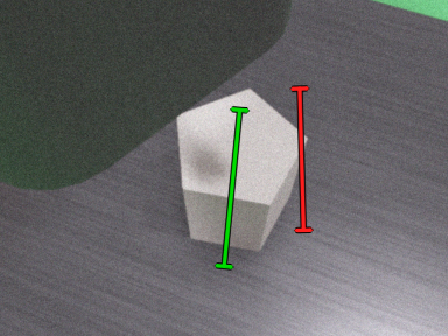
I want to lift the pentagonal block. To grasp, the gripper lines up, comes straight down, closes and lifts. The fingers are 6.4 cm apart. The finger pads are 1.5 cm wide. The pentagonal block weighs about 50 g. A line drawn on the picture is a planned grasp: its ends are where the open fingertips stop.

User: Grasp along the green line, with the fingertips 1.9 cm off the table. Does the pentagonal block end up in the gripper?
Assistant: Yes
